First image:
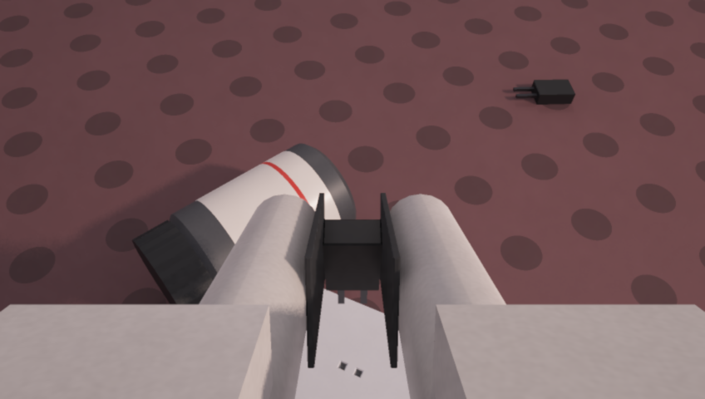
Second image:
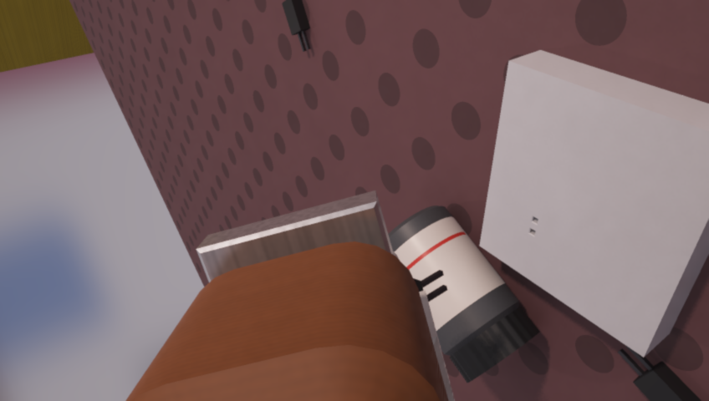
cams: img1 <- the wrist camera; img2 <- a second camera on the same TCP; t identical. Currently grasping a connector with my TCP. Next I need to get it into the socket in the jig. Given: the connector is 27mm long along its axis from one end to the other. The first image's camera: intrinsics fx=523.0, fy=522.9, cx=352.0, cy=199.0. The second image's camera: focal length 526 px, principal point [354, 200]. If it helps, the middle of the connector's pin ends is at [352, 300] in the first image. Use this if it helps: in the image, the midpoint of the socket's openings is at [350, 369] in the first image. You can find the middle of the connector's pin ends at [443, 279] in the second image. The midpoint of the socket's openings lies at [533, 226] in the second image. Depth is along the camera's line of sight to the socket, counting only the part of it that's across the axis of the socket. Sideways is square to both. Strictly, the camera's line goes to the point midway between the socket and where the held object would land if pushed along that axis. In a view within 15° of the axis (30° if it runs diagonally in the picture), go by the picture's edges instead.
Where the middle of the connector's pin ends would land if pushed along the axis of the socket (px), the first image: [350, 369]
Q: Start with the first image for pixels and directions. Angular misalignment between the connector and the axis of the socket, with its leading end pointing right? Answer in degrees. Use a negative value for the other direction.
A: 1.0
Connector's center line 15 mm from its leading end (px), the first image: [352, 265]
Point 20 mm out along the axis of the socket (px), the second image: [493, 249]
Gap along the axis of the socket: 43 mm
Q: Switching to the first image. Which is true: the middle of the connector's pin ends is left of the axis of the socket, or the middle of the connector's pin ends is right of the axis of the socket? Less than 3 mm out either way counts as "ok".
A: ok
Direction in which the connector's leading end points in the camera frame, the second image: [0.80, -0.37, 0.47]
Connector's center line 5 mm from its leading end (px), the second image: [431, 287]
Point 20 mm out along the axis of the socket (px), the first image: [351, 340]
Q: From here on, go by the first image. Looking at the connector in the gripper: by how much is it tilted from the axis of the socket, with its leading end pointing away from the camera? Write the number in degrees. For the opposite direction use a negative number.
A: -0.3
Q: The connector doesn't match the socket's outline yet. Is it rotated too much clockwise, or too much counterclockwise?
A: It's rotated too much counterclockwise.
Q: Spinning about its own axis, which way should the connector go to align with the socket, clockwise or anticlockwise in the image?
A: It should go clockwise.
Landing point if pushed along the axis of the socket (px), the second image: [533, 226]
